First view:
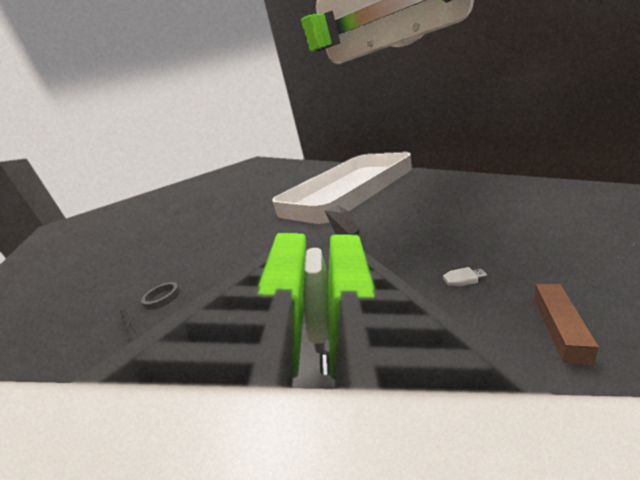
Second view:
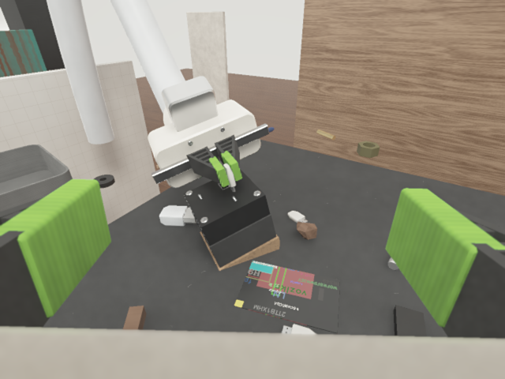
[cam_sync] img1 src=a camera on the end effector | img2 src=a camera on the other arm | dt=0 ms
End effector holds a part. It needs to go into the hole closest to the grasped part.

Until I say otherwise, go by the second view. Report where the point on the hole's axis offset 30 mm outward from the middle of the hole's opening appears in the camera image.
(225, 172)
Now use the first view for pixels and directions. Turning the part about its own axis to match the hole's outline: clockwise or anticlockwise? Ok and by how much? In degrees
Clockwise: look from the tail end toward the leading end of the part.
2 degrees anticlockwise
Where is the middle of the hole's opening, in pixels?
(325, 362)
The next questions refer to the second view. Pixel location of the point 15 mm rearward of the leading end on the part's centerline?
(229, 176)
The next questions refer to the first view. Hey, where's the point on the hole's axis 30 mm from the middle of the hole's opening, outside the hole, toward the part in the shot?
(327, 268)
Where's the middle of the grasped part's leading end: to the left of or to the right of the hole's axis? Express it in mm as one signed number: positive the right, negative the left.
-1
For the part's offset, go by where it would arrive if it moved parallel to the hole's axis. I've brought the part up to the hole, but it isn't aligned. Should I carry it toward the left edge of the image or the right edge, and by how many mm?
The right edge, 1 mm
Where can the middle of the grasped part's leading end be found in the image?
(320, 340)
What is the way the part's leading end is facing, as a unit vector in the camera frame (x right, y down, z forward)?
[0.05, 0.86, 0.51]
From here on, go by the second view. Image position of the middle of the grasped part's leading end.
(233, 190)
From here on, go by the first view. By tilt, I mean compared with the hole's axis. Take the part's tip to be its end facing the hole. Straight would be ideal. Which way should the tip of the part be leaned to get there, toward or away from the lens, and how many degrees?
Toward the lens, 5°
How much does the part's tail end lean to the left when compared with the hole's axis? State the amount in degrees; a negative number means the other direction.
4
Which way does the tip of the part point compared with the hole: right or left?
Right
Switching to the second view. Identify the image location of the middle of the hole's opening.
(234, 198)
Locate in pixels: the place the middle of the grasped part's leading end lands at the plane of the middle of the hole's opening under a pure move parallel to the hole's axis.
(235, 197)
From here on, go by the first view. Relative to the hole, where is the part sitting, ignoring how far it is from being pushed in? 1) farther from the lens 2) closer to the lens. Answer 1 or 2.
2
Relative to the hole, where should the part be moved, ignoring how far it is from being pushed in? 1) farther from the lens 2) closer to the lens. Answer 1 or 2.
1
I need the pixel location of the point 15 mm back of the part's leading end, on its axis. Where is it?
(316, 296)
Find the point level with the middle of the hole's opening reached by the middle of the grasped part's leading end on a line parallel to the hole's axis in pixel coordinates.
(319, 364)
